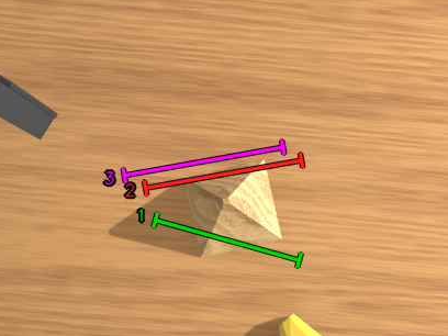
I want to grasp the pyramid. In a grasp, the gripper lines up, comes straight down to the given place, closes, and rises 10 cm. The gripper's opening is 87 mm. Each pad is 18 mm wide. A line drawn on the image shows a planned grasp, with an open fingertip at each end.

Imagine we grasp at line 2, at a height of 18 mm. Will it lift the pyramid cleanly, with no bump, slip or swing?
No
